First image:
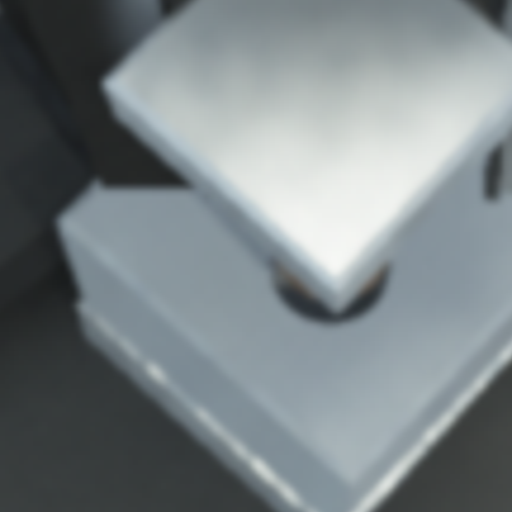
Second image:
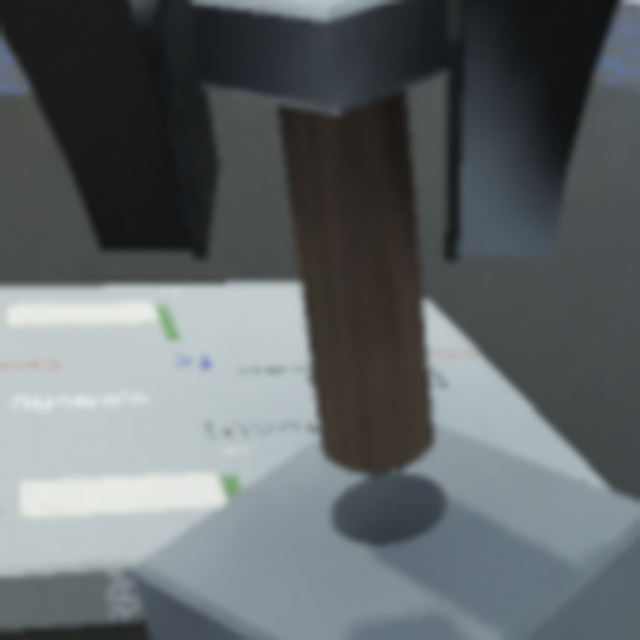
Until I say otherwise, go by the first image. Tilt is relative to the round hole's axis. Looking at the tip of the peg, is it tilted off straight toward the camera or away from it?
Away
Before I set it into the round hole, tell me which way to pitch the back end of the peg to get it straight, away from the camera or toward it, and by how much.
Away from the camera by 5°
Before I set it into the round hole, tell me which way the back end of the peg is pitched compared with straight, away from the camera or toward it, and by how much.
Toward the camera by 5°
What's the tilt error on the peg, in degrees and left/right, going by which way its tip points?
2° right
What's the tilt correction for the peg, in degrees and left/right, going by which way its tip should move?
2° left
